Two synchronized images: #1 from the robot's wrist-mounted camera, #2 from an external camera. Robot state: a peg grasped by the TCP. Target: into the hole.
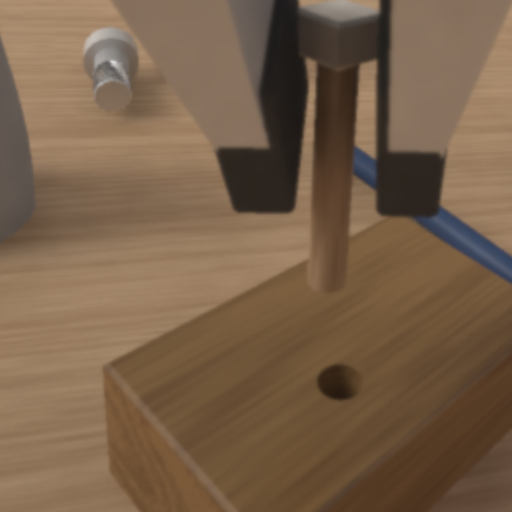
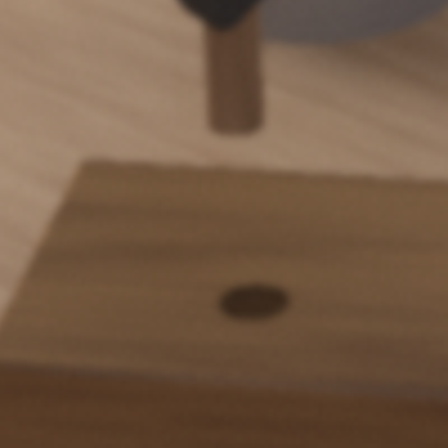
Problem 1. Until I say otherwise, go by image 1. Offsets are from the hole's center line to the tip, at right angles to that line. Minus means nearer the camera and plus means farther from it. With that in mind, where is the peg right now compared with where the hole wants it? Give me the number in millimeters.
+1.2 mm
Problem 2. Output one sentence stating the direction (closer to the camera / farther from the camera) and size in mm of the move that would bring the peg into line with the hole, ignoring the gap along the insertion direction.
Move it 1.2 mm closer to the camera.
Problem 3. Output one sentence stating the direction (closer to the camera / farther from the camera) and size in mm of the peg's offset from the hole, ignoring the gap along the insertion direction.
The peg is 1.2 mm farther from the camera.
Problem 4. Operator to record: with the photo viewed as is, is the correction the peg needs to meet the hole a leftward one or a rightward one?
Rightward
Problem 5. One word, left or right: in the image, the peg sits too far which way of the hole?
left
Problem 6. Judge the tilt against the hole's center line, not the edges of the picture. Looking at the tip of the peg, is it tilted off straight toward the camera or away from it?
Toward
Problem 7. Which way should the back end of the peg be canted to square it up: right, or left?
It should be canted right.
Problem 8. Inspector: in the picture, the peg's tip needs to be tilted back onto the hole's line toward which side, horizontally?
Left
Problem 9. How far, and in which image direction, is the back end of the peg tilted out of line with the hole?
2° to the left
